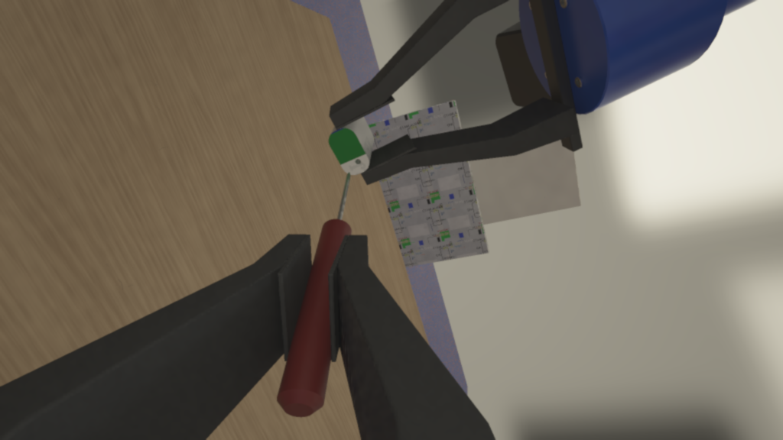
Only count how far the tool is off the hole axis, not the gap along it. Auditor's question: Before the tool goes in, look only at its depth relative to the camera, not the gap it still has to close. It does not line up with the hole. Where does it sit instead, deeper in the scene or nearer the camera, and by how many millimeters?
Deeper in the scene, 1 mm
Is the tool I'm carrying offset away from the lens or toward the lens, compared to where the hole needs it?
It's offset away from the lens.
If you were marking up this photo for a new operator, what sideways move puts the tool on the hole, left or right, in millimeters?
Right, 2 mm
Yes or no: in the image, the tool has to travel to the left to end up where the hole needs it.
No
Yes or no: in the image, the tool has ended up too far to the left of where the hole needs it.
Yes
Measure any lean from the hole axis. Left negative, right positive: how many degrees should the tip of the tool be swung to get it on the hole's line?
2°
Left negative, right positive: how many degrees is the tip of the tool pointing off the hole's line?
-2°
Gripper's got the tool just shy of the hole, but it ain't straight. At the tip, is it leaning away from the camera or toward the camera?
Toward
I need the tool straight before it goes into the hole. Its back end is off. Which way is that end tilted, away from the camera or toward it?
Away from the camera.
